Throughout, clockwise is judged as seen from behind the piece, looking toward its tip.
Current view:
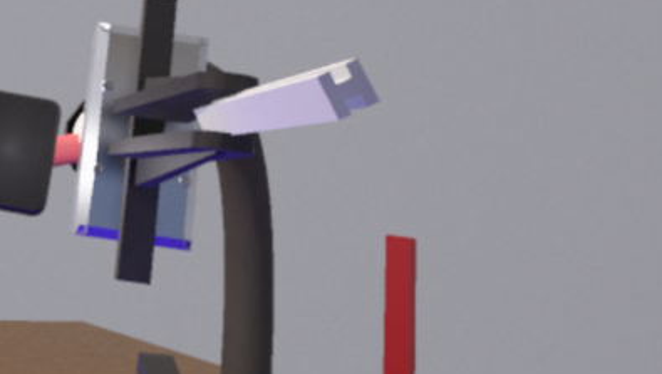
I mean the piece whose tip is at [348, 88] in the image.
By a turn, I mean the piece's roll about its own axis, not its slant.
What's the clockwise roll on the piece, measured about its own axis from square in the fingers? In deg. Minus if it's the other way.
+31
